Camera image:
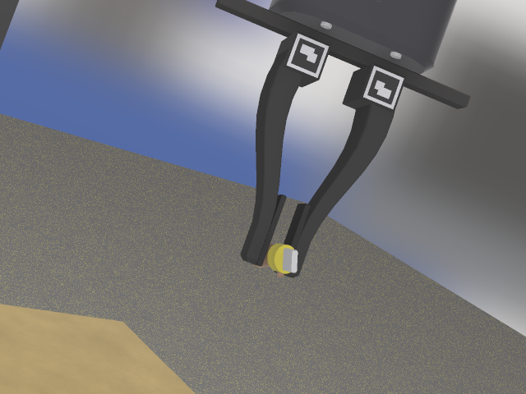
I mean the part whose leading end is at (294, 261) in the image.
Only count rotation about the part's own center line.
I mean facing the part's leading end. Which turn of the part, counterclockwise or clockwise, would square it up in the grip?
clockwise

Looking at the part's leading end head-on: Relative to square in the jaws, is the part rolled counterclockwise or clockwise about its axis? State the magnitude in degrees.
counterclockwise, 17 deg

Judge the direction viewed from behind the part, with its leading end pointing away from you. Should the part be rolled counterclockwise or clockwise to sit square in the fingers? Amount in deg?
counterclockwise, 17 deg

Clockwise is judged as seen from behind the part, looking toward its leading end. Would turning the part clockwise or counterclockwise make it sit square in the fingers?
counterclockwise
